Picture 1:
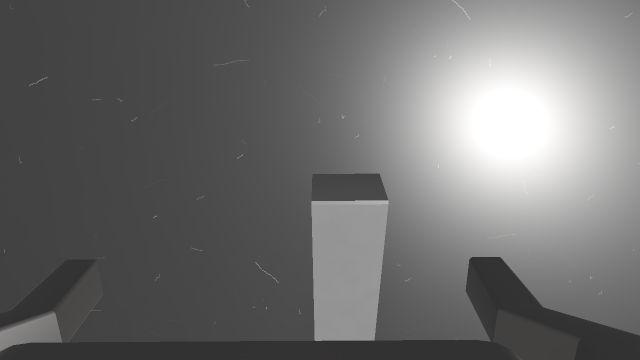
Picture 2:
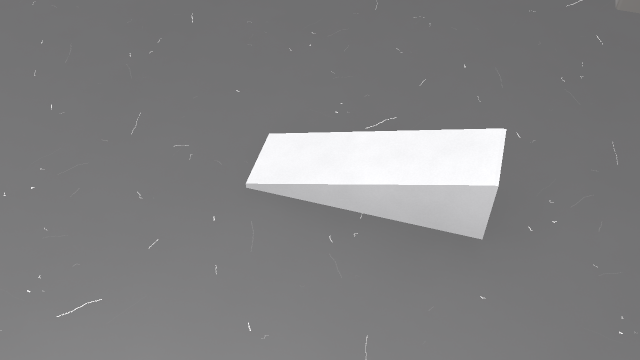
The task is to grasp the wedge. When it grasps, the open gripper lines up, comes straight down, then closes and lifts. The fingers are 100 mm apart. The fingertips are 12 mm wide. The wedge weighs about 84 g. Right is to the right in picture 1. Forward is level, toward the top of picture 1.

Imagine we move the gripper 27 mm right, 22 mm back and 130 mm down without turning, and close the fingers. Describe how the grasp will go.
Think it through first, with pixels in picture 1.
Open fingertips: (257, 181) and (443, 180)
Their height above the table: 12 mm
Way in: clear.
The fingers overlap it by 26 mm from their tips.
Width at the pads: 37 mm
Once gripped, the pads press on it head-on.
Weight: about 84 g
Center of mass: (346, 252), 42 mm horizontally from the middle of where it's gripped
The pads can hold that.
Answer: It's held firmly, and lifts cleanly.
